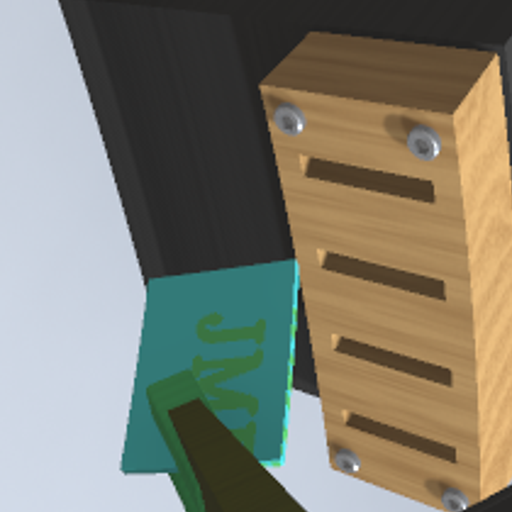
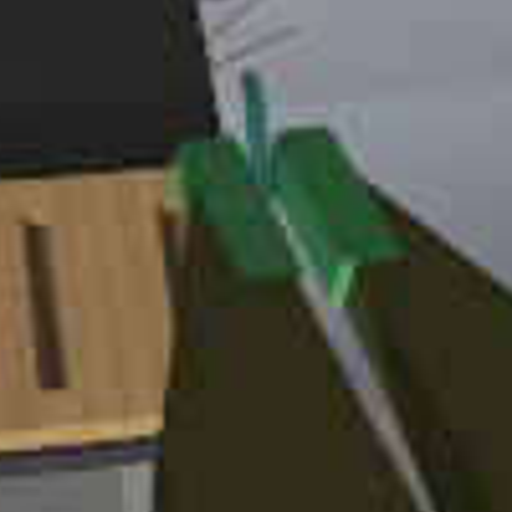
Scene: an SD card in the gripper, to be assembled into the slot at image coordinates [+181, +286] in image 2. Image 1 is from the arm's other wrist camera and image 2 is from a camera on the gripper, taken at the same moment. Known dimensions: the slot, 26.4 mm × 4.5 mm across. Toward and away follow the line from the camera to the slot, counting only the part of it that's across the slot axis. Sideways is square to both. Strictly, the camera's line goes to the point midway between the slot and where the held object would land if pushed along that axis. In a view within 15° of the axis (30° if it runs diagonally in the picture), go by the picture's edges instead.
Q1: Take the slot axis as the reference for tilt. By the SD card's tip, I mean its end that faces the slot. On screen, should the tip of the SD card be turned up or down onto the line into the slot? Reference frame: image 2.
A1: down
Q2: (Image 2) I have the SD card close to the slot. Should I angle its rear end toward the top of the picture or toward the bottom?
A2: Top
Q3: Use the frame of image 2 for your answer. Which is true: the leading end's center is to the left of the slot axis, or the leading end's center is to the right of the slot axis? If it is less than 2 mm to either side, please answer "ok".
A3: Right
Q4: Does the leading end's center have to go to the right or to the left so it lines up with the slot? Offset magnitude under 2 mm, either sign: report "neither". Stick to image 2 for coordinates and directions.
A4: Left
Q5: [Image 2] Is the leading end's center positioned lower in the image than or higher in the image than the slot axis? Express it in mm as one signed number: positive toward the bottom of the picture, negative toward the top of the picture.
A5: -7.6
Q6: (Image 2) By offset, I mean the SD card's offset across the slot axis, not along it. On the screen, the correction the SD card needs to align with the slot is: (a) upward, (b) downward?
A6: (b) downward
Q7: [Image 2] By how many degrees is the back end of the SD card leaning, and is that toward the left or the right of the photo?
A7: 20°, toward the left.
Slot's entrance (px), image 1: (365, 178)
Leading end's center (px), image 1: (222, 272)
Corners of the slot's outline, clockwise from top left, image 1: (298, 154), (432, 181), (435, 204), (303, 176)
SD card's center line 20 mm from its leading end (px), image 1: (210, 391)
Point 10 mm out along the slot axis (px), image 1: (334, 215)
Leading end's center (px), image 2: (257, 163)
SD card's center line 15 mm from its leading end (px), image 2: (260, 182)
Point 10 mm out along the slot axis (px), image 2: (202, 266)
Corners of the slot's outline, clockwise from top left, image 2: (154, 202), (183, 199), (208, 372), (178, 376)
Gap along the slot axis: 30.4 mm
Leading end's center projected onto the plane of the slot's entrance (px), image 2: (189, 235)
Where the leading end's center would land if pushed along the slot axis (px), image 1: (325, 159)
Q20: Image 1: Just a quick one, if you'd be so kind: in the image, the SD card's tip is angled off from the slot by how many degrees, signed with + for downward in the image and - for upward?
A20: -34°
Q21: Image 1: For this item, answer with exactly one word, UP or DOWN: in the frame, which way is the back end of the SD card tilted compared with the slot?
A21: DOWN
